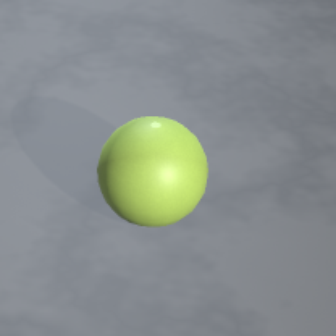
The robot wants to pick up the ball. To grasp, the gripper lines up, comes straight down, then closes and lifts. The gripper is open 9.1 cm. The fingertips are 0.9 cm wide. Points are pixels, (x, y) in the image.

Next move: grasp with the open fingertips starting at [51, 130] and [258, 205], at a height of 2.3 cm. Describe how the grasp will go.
It's held firmly, and lifts cleanly.
